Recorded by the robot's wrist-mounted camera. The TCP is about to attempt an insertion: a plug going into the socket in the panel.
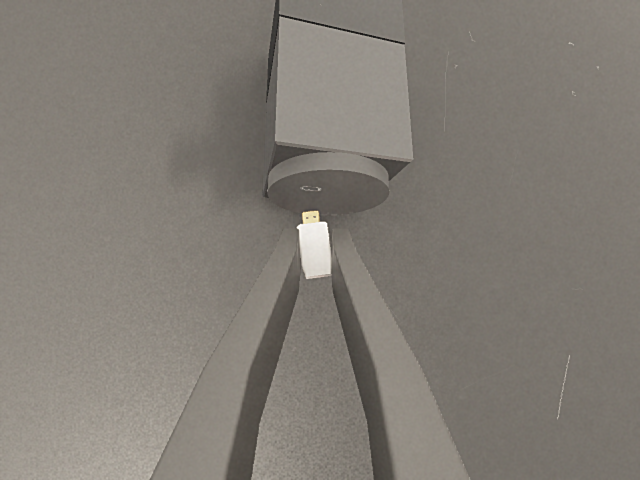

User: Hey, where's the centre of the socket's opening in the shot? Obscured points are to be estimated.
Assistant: (310, 188)
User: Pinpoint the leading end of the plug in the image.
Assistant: (310, 212)
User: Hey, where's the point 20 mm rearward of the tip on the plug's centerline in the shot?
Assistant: (315, 250)
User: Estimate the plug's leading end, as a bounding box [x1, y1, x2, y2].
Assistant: [301, 210, 318, 214]
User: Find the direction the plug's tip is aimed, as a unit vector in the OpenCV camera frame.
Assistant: [-0.13, -0.94, 0.32]
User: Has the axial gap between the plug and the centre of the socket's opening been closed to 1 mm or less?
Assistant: no
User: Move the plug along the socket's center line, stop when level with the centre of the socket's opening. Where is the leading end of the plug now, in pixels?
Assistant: (310, 189)
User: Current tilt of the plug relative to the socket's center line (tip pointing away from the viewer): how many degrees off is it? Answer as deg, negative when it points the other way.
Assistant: 5
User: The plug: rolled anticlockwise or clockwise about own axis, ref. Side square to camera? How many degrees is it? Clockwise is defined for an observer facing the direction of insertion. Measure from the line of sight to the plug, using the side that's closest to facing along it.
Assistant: Can't tell exactly from this view: probably between 17° clockwise and 12° anticlockwise. I'd look again from closer, or from another side.
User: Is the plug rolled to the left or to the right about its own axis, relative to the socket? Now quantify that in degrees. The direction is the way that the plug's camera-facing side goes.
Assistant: Unclear from this view: somewhere between 30° left and 2° left. A closer look or another angle would help.
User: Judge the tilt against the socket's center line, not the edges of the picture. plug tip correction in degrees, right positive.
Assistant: 7
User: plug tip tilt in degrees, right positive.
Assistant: -7
